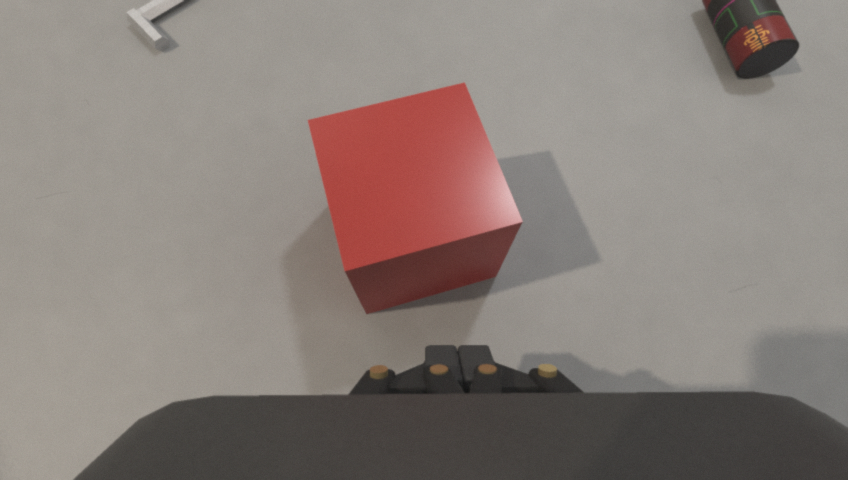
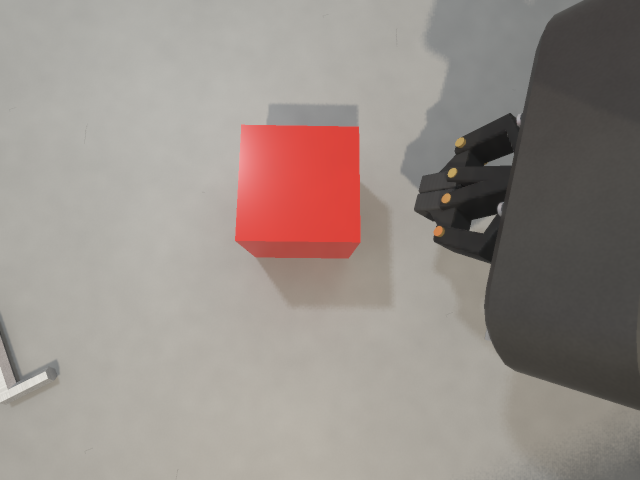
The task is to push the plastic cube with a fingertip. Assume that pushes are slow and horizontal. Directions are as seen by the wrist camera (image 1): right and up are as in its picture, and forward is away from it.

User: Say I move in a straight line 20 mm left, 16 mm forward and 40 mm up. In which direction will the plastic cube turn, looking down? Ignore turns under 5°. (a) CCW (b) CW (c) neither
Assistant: b

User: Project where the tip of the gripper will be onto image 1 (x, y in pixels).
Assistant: (393, 233)

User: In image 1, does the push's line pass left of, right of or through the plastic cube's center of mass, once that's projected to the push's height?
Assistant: Left of it
